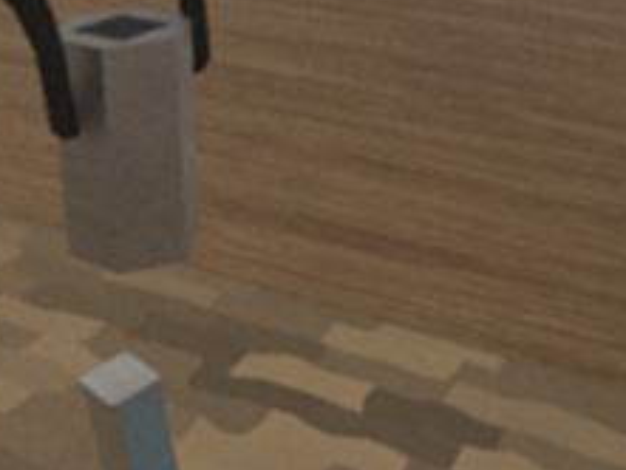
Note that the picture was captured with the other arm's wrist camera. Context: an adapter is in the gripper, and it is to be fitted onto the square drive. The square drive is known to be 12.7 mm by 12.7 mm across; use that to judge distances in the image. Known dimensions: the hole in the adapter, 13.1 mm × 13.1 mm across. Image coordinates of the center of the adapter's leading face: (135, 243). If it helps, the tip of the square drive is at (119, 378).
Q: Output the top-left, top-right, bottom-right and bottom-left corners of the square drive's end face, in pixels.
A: (77, 379), (125, 350), (161, 376), (112, 406)
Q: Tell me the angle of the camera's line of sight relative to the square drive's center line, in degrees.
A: 51 degrees
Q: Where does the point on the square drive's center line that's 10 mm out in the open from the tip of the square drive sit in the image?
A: (110, 340)
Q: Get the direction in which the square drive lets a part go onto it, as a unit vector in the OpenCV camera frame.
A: [0.14, 0.82, 0.55]
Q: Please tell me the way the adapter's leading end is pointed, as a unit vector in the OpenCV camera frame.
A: [0.04, 0.88, 0.47]
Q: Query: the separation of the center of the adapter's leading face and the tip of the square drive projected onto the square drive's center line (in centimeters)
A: 3.14 cm
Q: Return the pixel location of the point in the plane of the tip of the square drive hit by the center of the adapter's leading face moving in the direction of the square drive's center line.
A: (160, 368)
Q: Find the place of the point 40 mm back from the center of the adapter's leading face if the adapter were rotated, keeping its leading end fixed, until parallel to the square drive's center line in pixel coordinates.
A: (98, 52)
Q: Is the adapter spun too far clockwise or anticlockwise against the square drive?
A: anticlockwise
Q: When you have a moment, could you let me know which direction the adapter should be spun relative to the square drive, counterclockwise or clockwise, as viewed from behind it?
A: Clockwise
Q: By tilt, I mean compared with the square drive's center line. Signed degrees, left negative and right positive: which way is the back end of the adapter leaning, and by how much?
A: +7°
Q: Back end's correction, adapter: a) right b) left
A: b
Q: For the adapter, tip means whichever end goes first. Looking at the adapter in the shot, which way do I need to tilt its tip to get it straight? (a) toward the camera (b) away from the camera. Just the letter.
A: b
